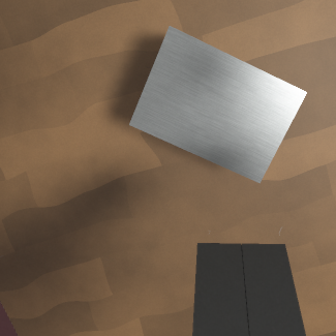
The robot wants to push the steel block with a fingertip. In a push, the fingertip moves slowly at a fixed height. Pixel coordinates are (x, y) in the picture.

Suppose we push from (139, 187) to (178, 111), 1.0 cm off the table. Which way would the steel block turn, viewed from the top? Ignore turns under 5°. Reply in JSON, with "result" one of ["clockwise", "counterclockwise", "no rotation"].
{"result": "clockwise"}

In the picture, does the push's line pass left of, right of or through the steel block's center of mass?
Left of it

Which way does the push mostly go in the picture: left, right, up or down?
up
